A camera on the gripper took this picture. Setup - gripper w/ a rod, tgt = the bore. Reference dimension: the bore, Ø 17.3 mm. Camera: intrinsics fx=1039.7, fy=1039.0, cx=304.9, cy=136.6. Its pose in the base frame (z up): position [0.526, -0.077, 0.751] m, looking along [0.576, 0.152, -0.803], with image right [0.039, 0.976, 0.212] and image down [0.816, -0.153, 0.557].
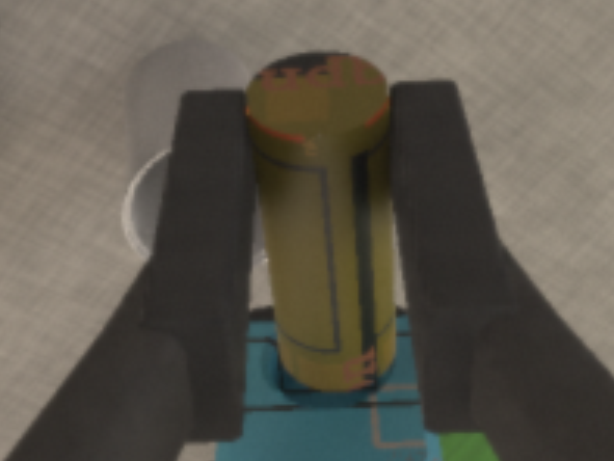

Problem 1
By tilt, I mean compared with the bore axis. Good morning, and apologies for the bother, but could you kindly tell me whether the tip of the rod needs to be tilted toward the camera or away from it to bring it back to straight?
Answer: Toward
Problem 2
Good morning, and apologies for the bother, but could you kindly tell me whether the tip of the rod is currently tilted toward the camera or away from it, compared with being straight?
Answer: Away
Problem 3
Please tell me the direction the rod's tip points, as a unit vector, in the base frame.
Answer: [1.00, 0.05, -0.05]
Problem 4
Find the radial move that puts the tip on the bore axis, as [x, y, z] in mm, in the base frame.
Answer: [0.0, -1.4, -1.2]
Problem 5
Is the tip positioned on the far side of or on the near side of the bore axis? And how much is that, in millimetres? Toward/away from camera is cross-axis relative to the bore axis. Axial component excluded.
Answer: Near side, 0.9 mm
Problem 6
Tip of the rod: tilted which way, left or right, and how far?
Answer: 1.8° to the right
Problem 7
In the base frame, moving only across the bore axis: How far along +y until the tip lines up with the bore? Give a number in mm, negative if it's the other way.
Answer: -1.4
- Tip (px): [337, 343]
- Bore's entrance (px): [327, 358]
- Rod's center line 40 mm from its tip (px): [319, 128]
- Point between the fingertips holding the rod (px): [320, 138]
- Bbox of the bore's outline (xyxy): [269, 317, 385, 402]
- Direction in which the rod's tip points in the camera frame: [0.07, 0.78, 0.62]
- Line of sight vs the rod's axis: 40.1°
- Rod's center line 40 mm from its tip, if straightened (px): [329, 112]
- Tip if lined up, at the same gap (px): [326, 339]
